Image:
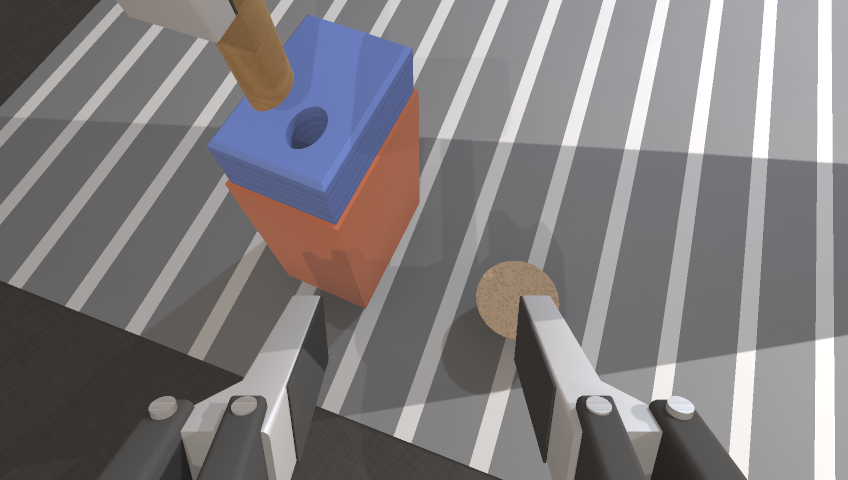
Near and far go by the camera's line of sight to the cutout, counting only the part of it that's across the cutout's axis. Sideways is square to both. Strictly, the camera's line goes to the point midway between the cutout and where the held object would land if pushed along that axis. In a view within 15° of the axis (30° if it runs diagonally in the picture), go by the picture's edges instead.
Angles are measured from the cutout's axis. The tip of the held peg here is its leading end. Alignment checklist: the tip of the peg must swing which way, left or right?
left

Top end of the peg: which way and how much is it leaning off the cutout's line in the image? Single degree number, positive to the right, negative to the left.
-3°

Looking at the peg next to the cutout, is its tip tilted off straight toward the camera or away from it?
Its tip is tilted off away from the camera.

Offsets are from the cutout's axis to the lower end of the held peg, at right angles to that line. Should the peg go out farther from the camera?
No

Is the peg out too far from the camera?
Yes

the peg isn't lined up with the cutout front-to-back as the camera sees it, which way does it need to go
forward, toward the camera

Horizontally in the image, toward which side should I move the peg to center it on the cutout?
The right.

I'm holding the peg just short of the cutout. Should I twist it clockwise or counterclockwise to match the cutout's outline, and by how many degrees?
Clockwise, 3 degrees.
